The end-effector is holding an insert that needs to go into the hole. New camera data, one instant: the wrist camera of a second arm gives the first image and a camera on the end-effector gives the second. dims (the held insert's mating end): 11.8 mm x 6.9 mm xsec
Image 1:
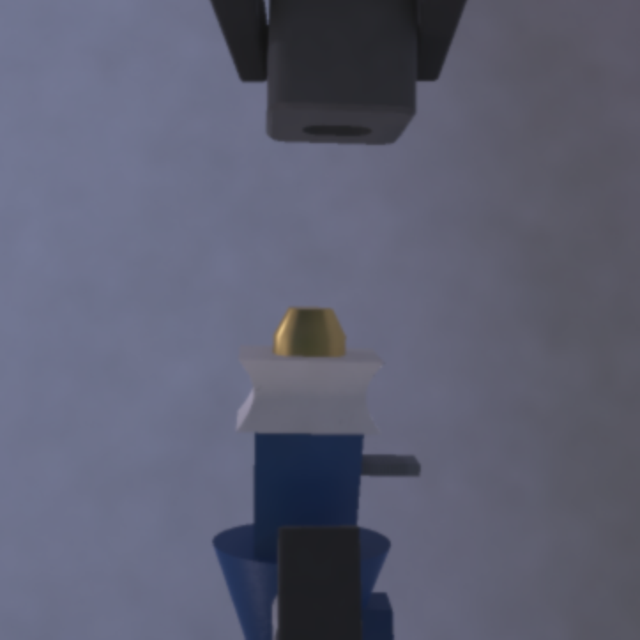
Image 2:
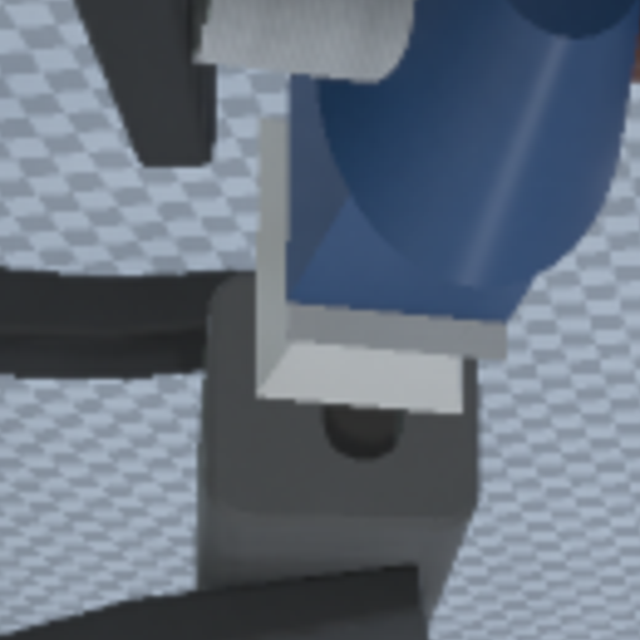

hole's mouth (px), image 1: (337, 130)
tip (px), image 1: (310, 308)
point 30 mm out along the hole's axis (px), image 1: (335, 306)
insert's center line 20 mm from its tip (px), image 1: (306, 432)
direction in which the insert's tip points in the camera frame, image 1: [0.04, -1.00, 0.00]
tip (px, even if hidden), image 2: (338, 301)
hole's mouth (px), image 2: (363, 396)
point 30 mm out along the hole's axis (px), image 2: (397, 255)
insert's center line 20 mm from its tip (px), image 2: (403, 192)
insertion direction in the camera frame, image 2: [-0.10, 0.31, 0.95]
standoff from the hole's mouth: 30.7 mm
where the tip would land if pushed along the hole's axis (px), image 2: (310, 440)
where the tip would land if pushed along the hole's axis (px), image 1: (313, 123)
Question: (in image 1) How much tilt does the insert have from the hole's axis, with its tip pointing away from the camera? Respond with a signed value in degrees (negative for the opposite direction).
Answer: -9
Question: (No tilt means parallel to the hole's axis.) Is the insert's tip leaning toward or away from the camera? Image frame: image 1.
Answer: It's leaning toward the camera.
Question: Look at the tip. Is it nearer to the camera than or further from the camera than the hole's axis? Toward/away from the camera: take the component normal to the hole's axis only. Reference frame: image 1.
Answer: nearer
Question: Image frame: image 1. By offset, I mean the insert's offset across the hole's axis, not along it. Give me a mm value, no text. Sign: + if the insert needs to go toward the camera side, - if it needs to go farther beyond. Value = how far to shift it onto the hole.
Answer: -5.0
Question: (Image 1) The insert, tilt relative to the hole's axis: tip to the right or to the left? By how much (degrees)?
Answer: 1° right
